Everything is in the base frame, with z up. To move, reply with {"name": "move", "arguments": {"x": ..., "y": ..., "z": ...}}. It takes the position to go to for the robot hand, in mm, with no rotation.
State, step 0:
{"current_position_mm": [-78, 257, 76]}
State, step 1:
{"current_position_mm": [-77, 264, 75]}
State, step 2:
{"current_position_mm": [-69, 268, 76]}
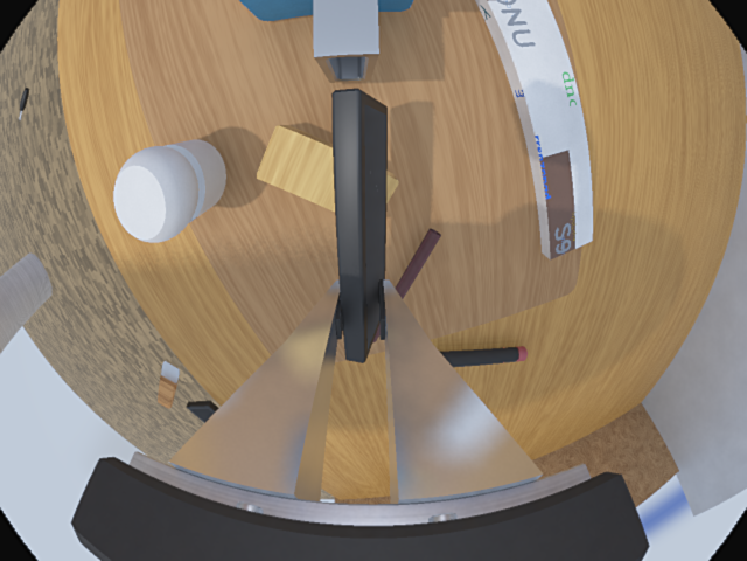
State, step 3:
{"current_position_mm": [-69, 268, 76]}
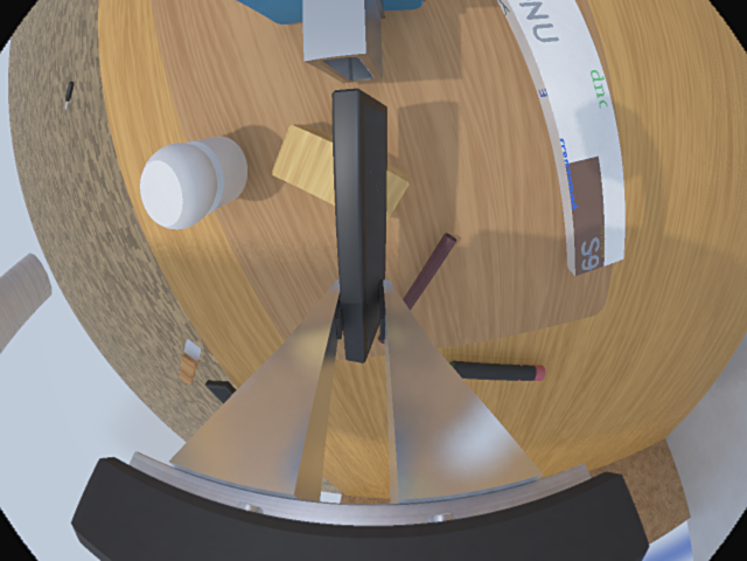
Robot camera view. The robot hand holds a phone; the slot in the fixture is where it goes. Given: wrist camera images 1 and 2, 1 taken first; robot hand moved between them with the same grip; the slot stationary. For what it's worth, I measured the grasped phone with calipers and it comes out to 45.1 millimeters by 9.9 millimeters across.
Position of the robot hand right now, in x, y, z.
[-69, 268, 76]

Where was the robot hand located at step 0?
[-78, 257, 76]

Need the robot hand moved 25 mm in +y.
{"name": "move", "arguments": {"x": -69, "y": 293, "z": 76}}
